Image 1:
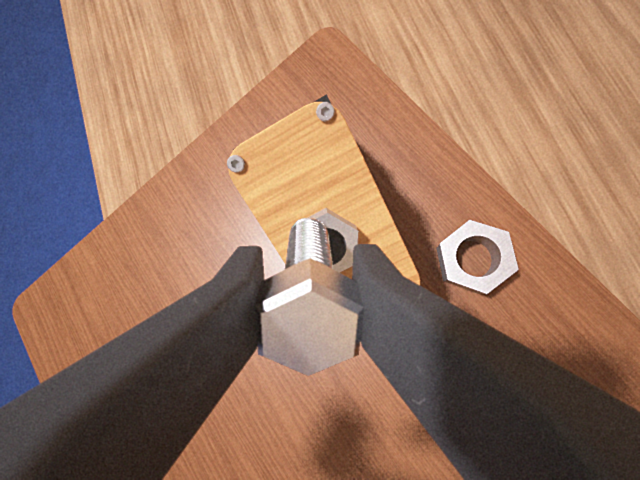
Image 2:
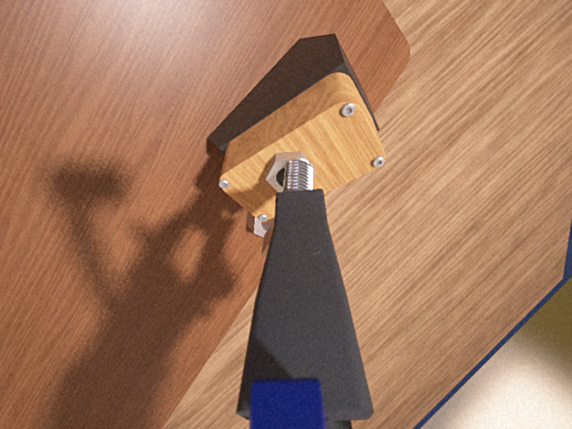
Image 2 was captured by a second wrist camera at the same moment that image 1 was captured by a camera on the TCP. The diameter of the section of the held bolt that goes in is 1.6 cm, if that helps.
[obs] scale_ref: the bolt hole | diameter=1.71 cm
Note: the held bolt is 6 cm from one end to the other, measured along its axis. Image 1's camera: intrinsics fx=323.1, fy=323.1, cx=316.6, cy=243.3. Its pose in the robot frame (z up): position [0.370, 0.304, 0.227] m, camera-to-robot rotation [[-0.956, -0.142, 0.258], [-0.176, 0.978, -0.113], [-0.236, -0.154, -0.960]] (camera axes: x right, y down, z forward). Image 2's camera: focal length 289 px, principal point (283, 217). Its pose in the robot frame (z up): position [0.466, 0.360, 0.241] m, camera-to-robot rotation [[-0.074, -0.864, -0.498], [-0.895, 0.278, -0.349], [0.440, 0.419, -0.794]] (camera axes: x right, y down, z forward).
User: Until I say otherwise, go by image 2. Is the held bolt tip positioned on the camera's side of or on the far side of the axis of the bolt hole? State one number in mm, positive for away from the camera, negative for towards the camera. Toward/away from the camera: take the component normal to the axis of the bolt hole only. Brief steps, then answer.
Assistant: Image 2: tip at (299, 168), bolt hole at (290, 177)
Image 1: tip at (309, 235), bolt hole at (325, 247)
Let g be the gap along the axis, d the offset away from image 2's camera, and s the offset to the right in image 2
s ≈ 5.1 mm
In image 2 it looks -5.2 mm out along the axis: 0.65 g + 0.76 d - 0.02 s = -5.2
In image 1 it looks -6.0 mm across the axis (right is positive): 0.97 d + 0.22 s = -6.0
Solving: g = 0.7 mm, d = -7.3 mm
Answer: -7.3

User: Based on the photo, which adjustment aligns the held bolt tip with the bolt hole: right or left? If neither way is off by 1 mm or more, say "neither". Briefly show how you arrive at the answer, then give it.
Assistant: Tip at (299, 168), bolt hole at (290, 177)
Gap along the axis ≈ 0.6 mm
Pushed straight in, it lands at (299, 167)
Its miss has a component of 8.8 px right
Scale that way ≈ 1.73 px/mm
Offset = 8.8 / 1.73 = 5.1 mm
Answer: left
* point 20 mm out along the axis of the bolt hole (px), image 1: (329, 268)
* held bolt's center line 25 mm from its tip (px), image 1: (309, 264)
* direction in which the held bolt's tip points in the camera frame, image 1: [-0.02, -0.42, 0.91]
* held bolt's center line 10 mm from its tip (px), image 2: (298, 180)
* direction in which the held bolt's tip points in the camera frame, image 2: [0.07, -0.75, 0.66]
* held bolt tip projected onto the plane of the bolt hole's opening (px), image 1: (308, 234)
